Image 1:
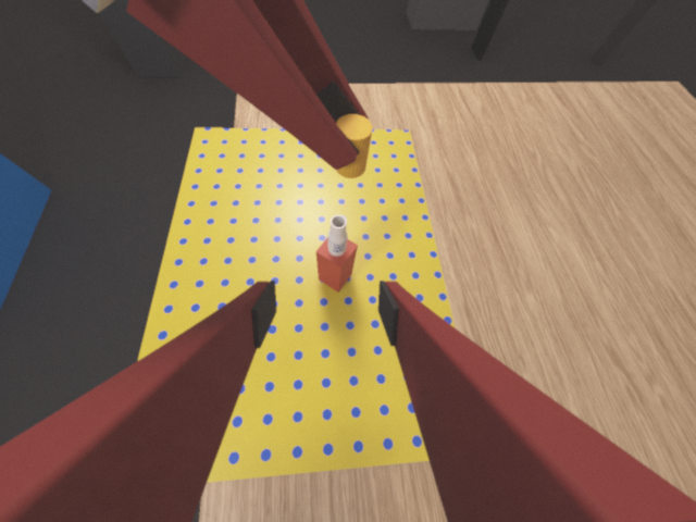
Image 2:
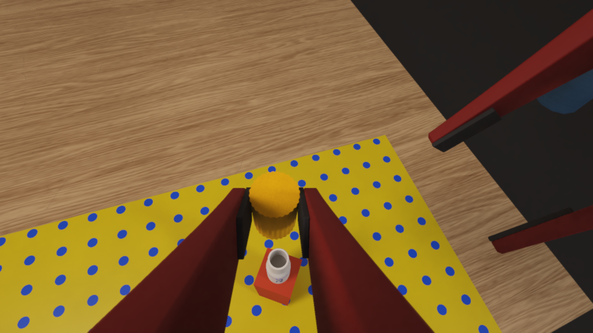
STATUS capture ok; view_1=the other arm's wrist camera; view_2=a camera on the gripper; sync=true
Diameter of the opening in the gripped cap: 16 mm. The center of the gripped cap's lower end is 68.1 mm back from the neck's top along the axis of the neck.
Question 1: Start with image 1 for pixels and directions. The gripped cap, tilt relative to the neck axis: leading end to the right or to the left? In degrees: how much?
0.0°
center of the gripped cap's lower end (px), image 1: [350, 166]
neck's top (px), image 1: [338, 221]
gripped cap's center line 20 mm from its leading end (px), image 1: [352, 142]
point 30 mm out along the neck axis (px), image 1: [339, 201]
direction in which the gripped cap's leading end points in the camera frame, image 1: [-0.06, 0.42, 0.91]
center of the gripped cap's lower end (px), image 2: [275, 219]
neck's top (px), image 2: [278, 258]
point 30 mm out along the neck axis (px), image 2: [278, 248]
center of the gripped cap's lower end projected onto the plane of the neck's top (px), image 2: [276, 250]
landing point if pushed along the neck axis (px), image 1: [345, 221]
